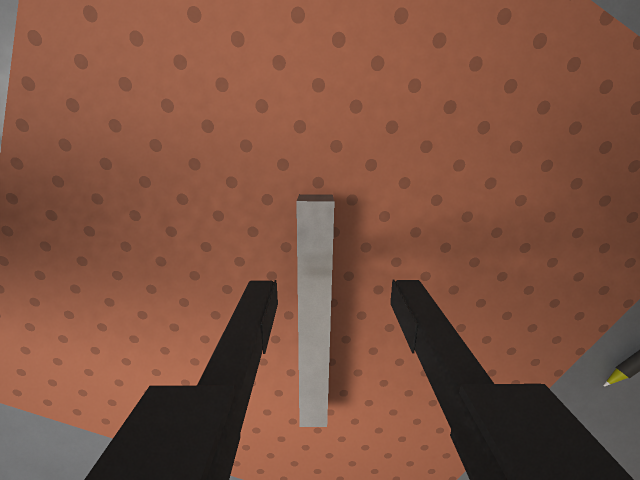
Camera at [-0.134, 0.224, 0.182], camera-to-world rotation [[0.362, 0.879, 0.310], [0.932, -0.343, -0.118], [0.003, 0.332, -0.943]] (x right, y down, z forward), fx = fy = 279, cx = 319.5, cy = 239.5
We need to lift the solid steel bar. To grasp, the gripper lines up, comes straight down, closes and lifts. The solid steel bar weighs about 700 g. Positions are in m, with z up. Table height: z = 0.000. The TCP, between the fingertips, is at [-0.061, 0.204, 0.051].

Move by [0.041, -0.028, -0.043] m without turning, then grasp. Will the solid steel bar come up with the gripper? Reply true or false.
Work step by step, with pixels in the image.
Open fingertips: [274, 320] and [357, 320]
Their height above the table: 0.008 m
Way in: clear.
The fingers overlap it by 0.014 m from their tips.
Width at the pads: 0.021 m
Once gripped, the pads press on it head-on.
Weight: about 700 g
Center of mass: [314, 321], 0.001 m horizontally from the middle of where it's gripped
The pads can hold that.
Answer: true
